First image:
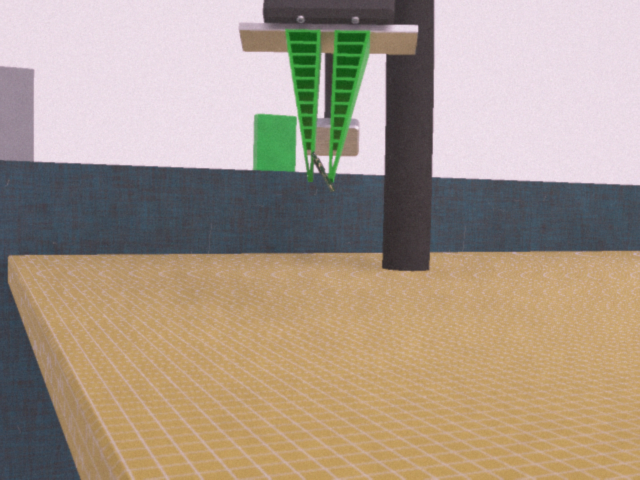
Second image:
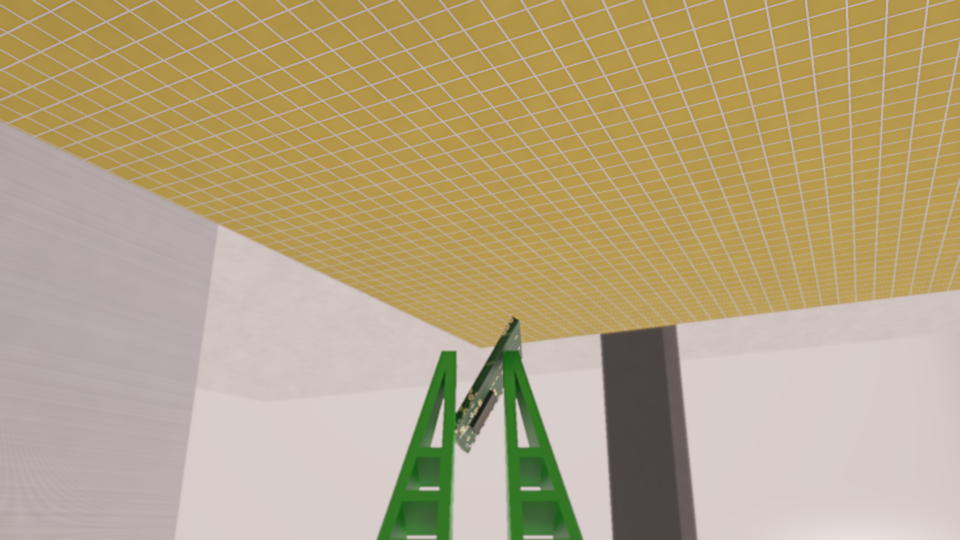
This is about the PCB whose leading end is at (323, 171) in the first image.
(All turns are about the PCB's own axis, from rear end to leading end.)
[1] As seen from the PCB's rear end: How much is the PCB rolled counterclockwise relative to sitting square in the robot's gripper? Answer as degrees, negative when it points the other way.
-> -30

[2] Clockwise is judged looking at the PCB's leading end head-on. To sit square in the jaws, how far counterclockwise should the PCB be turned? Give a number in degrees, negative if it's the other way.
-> -30

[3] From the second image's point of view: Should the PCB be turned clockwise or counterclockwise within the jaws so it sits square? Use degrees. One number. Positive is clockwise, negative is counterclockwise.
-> -30
